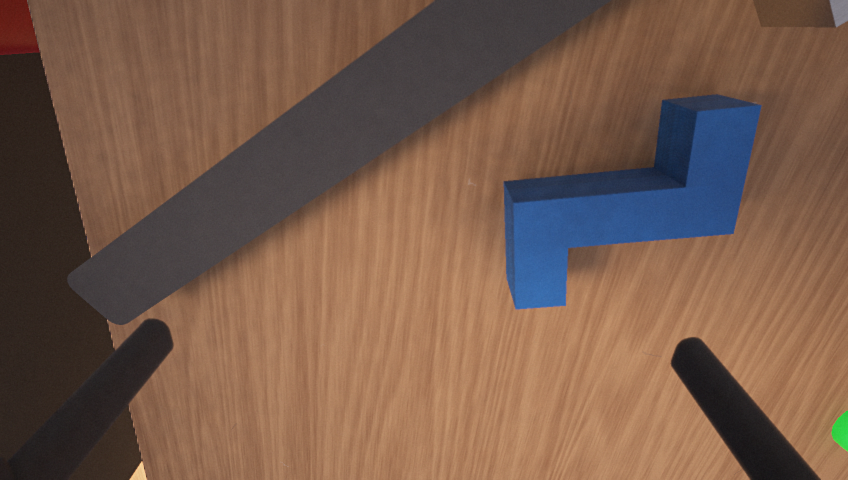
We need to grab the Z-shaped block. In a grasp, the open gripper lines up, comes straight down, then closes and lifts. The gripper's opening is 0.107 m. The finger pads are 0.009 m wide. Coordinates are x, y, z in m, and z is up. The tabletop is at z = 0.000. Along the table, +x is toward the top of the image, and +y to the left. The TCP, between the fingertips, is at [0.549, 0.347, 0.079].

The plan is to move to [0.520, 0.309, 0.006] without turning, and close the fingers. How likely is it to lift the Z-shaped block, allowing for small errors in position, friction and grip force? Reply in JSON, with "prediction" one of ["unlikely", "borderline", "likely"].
{"prediction": "borderline"}

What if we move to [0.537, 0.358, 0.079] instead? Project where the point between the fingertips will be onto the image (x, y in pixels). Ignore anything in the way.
[373, 384]
